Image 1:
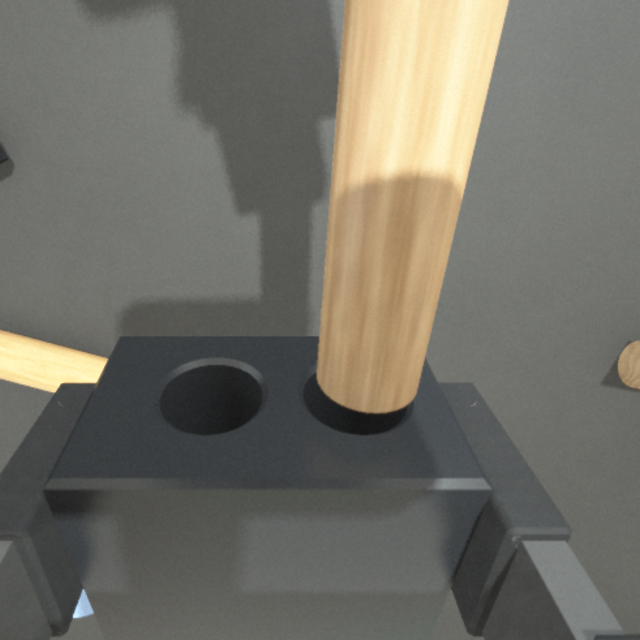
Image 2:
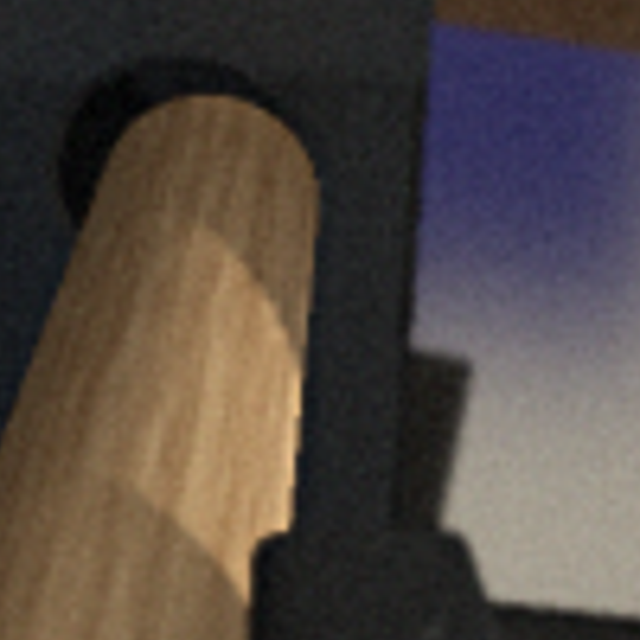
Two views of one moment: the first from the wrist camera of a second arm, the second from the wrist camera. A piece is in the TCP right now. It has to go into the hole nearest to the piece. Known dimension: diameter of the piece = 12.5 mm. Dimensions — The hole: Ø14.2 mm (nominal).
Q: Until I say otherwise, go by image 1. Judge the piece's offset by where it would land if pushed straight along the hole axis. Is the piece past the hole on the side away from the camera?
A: No
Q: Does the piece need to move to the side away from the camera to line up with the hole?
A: Yes
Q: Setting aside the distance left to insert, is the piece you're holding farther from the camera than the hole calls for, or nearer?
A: Nearer
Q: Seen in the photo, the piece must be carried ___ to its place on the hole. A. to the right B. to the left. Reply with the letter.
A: B
